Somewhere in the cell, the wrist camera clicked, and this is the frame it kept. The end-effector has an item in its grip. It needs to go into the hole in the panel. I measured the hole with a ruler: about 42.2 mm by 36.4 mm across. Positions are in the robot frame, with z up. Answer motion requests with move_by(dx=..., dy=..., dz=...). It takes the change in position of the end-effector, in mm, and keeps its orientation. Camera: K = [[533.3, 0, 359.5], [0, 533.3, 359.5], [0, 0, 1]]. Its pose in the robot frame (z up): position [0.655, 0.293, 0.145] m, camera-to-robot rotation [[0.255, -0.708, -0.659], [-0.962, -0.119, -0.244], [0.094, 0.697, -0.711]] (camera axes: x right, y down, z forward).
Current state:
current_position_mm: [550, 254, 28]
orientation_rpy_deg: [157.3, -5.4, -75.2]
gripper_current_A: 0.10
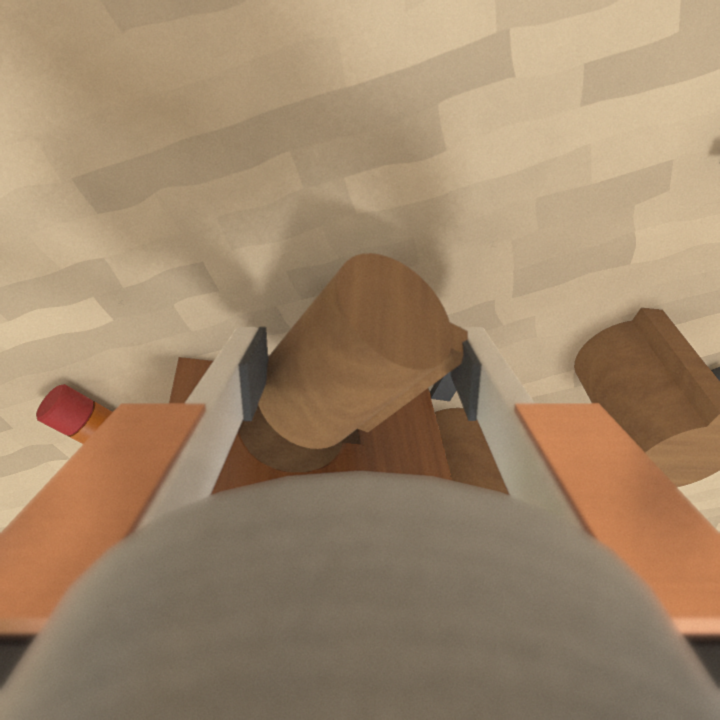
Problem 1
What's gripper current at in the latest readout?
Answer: 0.10 A
